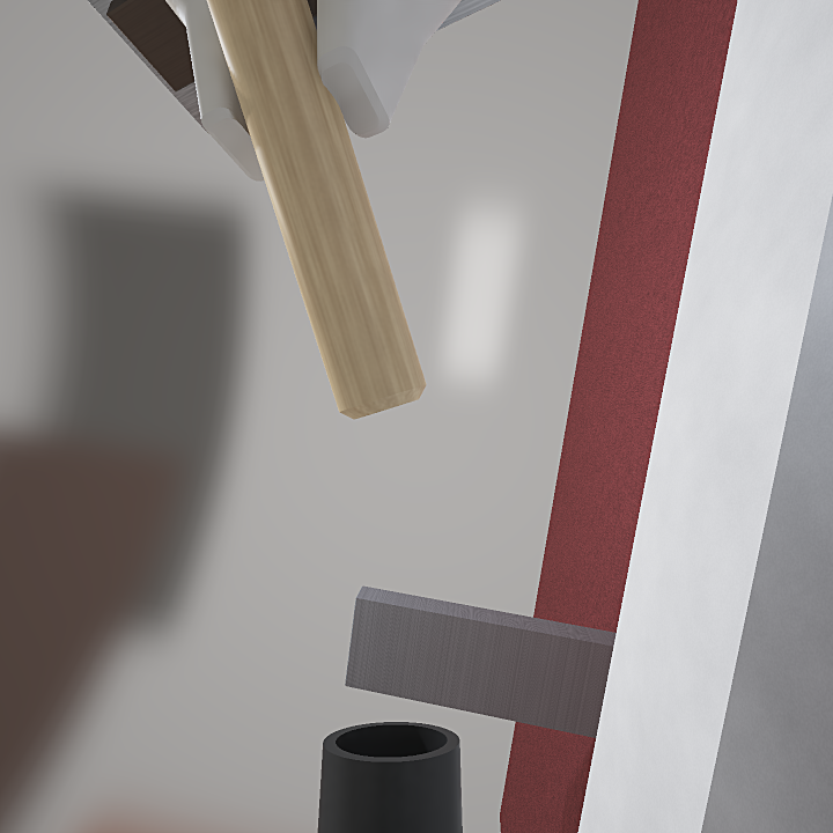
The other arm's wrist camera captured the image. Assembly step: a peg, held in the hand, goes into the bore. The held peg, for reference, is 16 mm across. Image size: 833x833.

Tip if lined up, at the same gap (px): [396, 424]
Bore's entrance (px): [391, 739]
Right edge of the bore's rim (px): [447, 737]
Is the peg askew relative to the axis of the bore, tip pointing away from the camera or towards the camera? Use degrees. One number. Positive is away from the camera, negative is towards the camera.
22.8
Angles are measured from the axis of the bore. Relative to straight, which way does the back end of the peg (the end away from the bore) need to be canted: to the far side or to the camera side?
Far side
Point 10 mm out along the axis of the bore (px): [392, 665]
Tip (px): [386, 409]
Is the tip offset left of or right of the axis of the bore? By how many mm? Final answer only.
Left, 1.9 mm
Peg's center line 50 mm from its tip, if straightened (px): [391, 193]
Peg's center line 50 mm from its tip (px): [298, 130]
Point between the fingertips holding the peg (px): [295, 126]
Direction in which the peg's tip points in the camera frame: [0.30, 0.95, 0.05]
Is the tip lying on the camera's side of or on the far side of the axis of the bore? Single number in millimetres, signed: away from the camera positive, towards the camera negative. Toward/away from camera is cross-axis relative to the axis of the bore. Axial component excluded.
-7.7
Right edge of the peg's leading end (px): [418, 399]
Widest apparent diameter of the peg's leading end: 68 px
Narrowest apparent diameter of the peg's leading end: 1 px
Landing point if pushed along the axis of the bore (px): [378, 755]
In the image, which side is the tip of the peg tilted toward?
Right
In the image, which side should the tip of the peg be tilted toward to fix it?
Left
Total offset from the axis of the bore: 7.9 mm
